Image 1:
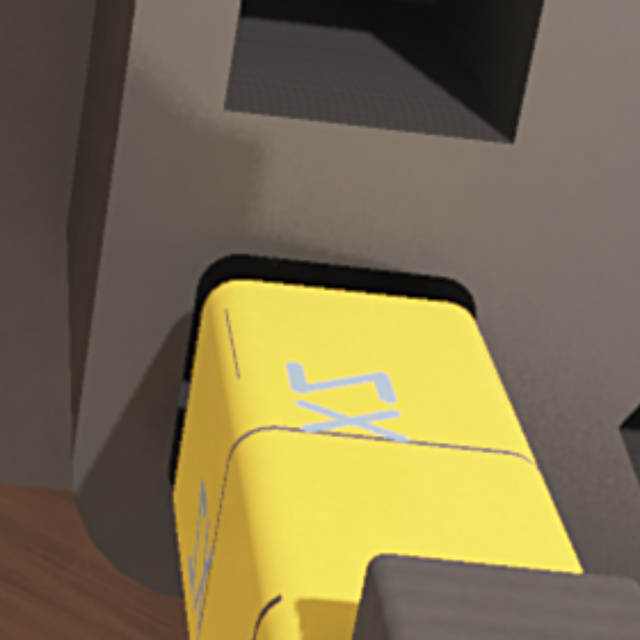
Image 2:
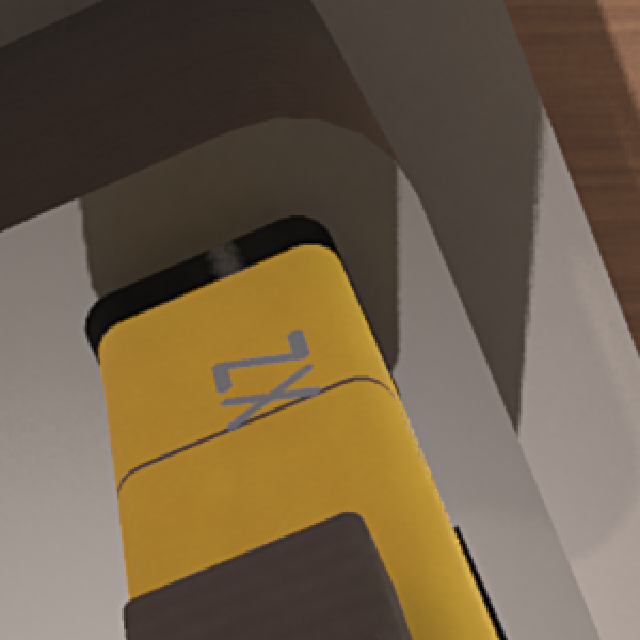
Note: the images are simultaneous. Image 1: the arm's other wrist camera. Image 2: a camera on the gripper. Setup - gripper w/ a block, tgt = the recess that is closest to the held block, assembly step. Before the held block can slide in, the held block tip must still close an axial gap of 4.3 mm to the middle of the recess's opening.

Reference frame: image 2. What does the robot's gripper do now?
It's lined up and straight, so push it straight in.
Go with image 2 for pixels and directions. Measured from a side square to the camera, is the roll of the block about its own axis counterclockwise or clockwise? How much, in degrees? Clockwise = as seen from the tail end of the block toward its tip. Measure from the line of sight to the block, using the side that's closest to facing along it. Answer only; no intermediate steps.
9° counterclockwise
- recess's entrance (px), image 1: (320, 394)
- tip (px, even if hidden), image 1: (322, 413)
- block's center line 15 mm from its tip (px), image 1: (344, 501)
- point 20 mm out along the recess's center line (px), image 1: (349, 509)
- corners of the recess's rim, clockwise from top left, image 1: (202, 249), (484, 280), (431, 531), (162, 503)
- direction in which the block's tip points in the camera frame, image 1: [-0.02, -0.41, 0.91]
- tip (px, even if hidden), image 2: (255, 388)
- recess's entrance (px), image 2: (244, 366)
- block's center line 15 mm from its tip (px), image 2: (277, 469)
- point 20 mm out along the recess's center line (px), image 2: (273, 472)
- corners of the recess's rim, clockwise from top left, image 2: (71, 309), (317, 202), (412, 421), (175, 519)
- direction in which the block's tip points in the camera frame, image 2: [-0.02, -0.41, 0.91]
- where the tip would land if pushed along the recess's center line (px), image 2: (249, 367)
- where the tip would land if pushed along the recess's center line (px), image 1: (316, 390)
